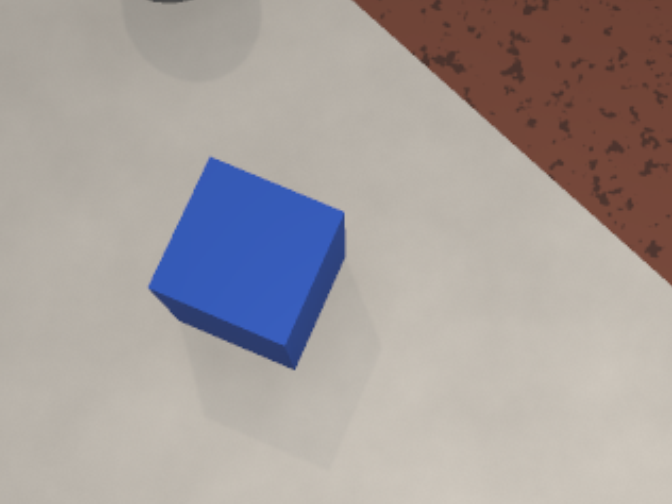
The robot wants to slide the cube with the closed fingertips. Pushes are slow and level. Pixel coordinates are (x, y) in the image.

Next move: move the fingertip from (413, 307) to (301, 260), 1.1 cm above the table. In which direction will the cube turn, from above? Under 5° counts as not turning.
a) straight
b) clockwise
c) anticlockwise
c
